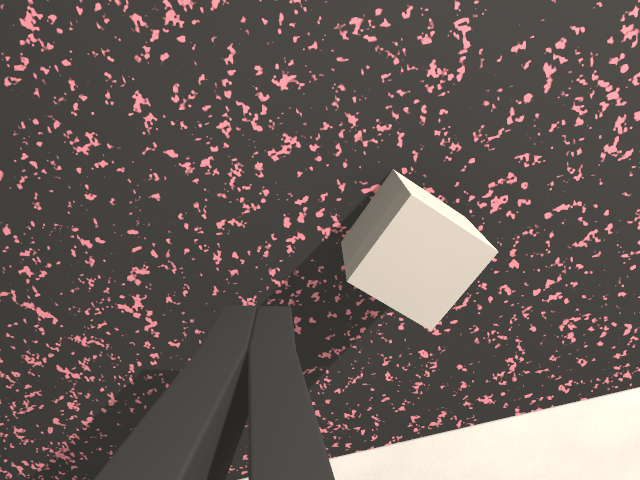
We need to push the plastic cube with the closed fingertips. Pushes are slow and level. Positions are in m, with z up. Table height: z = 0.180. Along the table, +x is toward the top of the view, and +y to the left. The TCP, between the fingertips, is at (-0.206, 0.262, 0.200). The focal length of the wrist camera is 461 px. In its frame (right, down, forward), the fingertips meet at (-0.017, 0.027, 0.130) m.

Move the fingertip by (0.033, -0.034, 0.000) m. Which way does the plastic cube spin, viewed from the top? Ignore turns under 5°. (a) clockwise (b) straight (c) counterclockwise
a
